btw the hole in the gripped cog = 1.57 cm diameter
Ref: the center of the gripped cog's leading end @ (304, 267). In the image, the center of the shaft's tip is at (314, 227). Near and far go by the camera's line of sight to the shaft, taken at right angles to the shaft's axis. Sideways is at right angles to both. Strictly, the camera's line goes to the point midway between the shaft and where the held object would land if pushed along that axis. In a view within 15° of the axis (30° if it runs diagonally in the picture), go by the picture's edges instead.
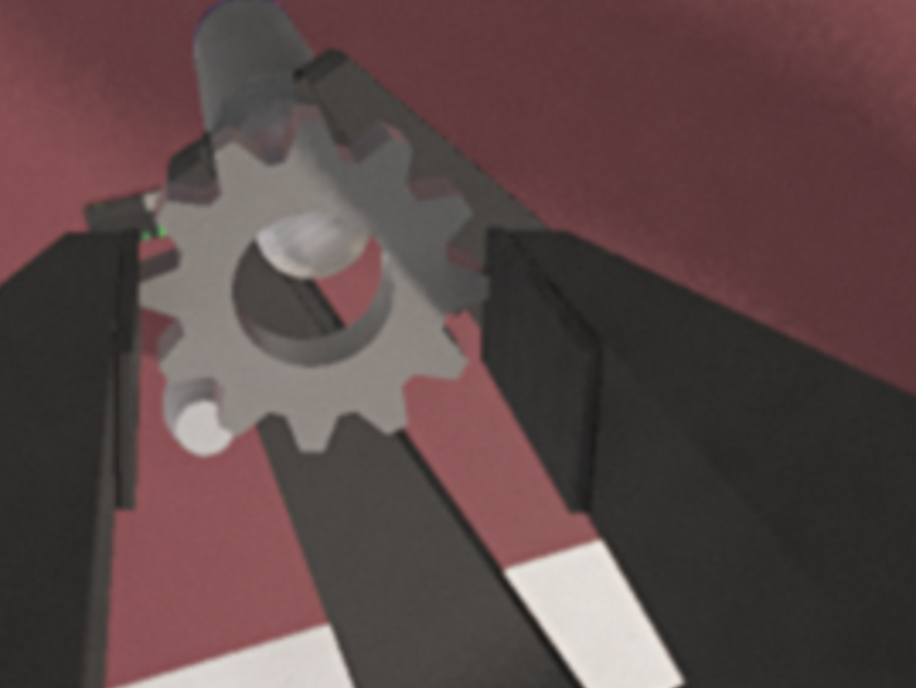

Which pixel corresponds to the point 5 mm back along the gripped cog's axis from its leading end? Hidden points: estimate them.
(309, 281)

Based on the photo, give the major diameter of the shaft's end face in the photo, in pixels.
82 px

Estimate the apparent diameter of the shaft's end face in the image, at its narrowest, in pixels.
77 px

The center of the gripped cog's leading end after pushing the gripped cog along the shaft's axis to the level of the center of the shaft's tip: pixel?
(295, 238)

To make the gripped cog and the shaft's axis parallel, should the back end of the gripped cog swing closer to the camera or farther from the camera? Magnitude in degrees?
0 deg

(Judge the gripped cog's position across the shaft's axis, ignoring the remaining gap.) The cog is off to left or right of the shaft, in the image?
Left

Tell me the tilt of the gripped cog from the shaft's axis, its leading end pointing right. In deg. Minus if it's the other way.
0

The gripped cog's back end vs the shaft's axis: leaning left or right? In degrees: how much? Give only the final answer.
0 deg
